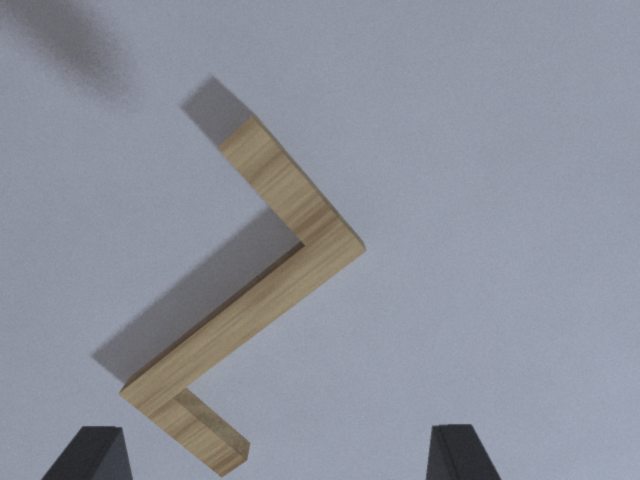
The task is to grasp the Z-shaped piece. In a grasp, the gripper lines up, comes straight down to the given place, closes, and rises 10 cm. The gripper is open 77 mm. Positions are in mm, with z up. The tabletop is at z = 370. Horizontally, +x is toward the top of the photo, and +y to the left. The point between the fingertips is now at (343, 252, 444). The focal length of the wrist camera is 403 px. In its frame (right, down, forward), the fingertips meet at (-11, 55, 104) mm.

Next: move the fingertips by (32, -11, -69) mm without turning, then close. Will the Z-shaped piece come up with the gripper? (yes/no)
yes

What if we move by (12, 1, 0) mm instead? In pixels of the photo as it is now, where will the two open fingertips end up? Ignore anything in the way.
(117, 417) and (428, 416)

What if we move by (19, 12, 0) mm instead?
(64, 396) and (383, 394)

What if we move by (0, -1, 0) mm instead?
(132, 455) and (431, 453)

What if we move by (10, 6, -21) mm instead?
(134, 369) and (392, 368)
